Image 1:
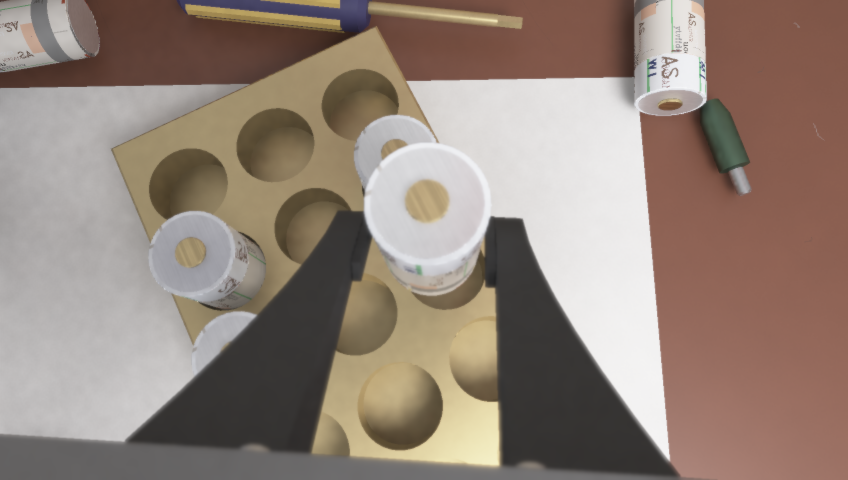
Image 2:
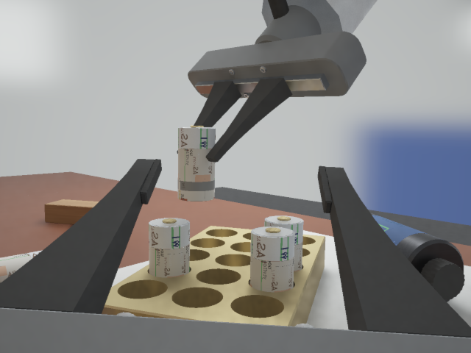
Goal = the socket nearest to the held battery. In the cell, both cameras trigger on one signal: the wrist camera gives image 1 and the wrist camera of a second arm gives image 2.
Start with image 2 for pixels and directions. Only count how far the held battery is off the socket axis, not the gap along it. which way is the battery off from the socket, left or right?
right
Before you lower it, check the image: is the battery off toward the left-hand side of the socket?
No
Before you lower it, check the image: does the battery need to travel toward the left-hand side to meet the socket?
Yes
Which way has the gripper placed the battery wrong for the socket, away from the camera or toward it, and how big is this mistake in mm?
Toward the camera, 2.6 mm.
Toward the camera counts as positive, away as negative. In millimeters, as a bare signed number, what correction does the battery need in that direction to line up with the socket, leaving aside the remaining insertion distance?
-2.6
